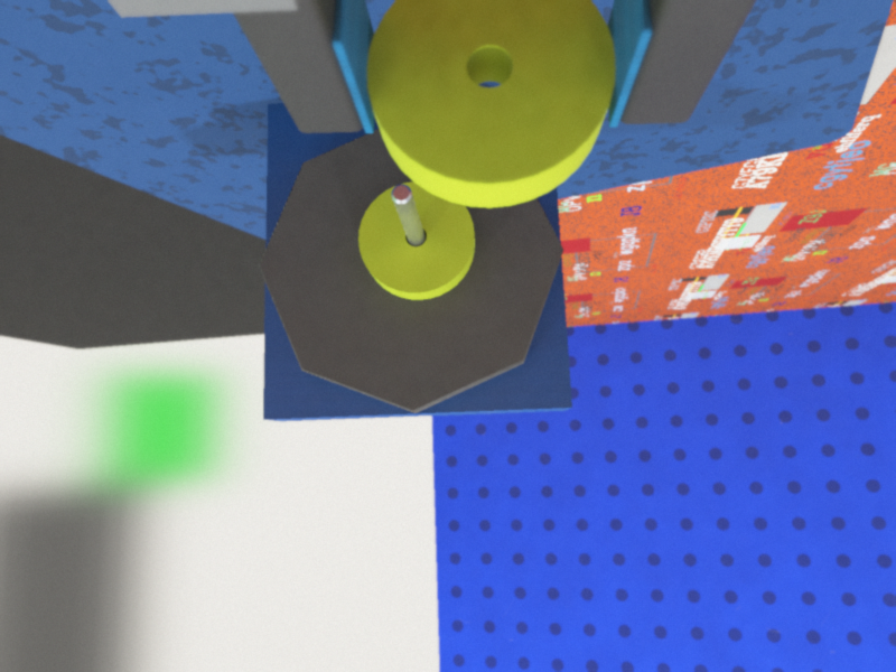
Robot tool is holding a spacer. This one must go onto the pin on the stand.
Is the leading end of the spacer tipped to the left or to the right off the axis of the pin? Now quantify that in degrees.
0 degrees
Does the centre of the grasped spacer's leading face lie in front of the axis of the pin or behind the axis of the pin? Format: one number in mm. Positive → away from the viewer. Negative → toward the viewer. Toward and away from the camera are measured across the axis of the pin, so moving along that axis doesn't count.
-15
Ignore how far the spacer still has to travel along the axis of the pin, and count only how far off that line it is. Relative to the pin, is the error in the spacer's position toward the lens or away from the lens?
Toward the lens
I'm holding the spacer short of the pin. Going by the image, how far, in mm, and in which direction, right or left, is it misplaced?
24 mm, right
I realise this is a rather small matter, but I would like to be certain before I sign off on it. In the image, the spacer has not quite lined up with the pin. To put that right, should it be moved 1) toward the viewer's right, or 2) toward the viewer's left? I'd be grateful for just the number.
2
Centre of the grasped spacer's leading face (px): (489, 100)
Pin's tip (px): (401, 193)
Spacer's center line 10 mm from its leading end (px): (489, 69)
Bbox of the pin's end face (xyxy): [393, 185, 409, 200]
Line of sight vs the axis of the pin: 24 degrees
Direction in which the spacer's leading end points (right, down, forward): [0.06, 0.17, 0.98]
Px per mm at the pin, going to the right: 3.3
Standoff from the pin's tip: 69 mm
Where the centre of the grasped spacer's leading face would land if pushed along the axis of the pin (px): (488, 225)
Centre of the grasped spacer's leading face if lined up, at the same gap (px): (353, 53)
